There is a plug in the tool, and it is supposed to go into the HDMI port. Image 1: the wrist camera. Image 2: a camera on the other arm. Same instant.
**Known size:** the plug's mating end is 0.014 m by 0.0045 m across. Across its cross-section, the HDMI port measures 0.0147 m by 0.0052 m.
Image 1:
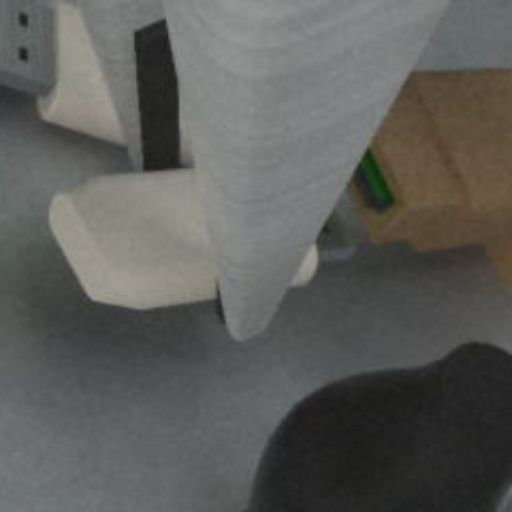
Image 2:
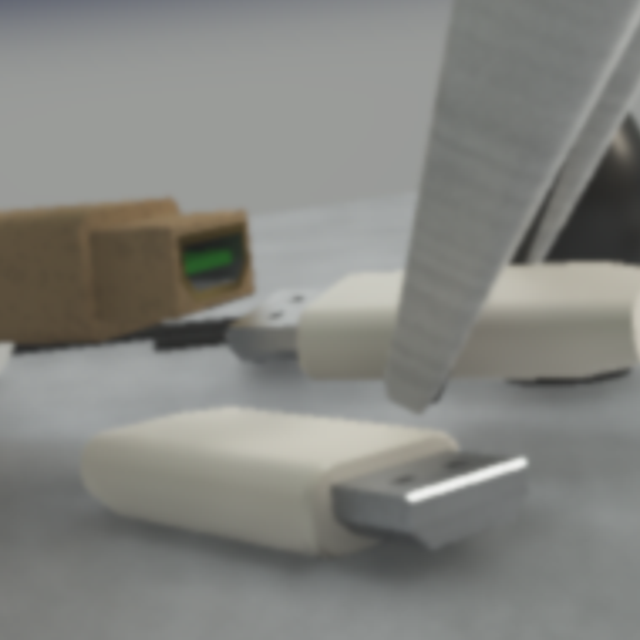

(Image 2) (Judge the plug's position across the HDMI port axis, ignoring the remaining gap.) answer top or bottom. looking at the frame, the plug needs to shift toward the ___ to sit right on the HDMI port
top

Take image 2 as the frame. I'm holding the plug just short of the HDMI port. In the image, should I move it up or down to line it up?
up

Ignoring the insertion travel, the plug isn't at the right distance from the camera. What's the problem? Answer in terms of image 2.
It's too far from the camera.

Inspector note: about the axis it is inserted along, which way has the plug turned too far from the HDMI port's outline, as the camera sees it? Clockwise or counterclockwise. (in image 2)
counterclockwise
